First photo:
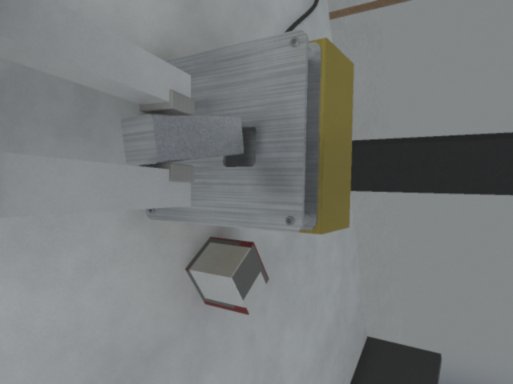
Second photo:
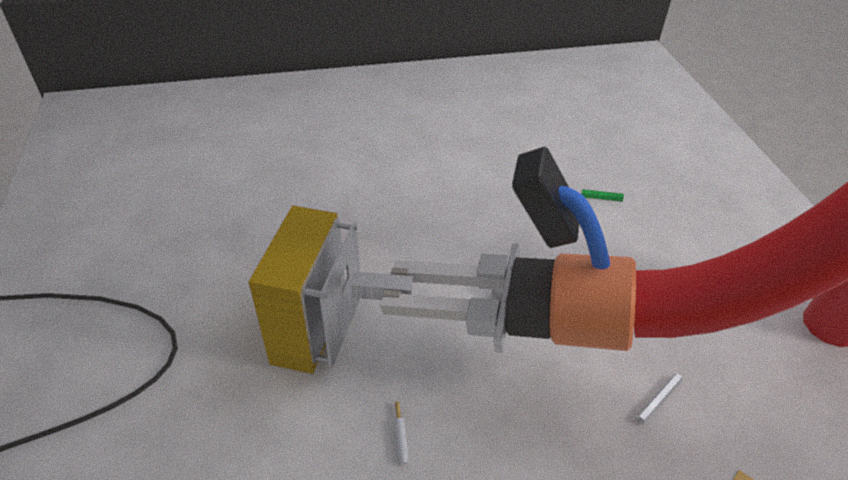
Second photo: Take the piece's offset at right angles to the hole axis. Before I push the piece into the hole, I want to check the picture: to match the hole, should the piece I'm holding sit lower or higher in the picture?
higher
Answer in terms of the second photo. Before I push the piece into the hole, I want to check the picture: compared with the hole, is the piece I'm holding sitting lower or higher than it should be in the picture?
lower
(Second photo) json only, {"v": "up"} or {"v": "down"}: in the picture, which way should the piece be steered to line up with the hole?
{"v": "up"}
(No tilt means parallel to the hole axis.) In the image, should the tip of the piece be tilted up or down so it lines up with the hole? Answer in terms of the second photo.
up
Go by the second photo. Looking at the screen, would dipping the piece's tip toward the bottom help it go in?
No
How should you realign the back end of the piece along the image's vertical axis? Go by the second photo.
Tilt it down
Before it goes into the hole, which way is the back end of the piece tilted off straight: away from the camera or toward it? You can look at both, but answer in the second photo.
The back end is tilted 6.4° away from the camera.
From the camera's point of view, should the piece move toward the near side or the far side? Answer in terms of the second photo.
Toward the far side.
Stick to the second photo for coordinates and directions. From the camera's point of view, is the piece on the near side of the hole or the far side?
The near side.
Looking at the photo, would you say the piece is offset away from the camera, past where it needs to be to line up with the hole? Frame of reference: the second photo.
No
